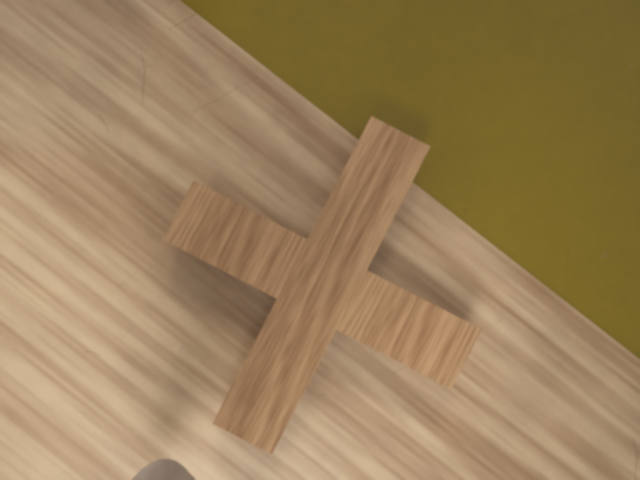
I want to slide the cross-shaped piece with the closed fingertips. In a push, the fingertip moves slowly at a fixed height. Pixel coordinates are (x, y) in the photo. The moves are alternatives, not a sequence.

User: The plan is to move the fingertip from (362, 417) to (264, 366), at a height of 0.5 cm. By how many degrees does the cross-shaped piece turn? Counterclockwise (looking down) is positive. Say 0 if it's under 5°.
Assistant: -17

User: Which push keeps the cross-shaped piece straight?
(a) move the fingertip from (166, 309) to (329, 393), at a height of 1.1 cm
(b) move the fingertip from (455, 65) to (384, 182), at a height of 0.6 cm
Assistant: (b)

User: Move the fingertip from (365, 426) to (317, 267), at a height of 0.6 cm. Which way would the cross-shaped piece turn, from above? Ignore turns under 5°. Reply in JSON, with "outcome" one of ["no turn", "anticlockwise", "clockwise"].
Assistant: {"outcome": "no turn"}

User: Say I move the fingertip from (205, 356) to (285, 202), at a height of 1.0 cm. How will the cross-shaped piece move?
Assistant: It slides, and turns clockwise by about 30° (seen from above).

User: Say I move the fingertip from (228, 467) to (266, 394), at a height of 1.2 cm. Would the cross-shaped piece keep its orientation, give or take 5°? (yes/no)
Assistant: yes

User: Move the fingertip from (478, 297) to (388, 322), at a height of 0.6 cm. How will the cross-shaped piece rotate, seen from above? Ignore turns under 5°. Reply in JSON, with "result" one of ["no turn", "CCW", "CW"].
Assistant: {"result": "CW"}

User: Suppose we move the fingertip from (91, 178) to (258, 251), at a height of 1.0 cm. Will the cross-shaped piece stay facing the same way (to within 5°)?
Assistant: Yes

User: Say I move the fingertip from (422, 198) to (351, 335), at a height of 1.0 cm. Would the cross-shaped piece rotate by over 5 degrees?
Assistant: Yes.

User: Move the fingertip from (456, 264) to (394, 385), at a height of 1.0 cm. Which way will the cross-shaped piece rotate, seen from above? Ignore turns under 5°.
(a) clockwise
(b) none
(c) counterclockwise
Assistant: a

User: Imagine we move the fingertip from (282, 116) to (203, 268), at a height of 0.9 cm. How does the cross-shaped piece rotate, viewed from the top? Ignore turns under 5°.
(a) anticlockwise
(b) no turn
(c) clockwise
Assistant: a

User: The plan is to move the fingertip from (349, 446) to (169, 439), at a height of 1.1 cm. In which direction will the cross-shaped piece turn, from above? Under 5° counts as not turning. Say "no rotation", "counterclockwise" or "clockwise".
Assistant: clockwise

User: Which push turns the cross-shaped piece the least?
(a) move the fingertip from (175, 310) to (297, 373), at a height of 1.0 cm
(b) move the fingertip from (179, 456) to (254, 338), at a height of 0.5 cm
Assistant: (b)
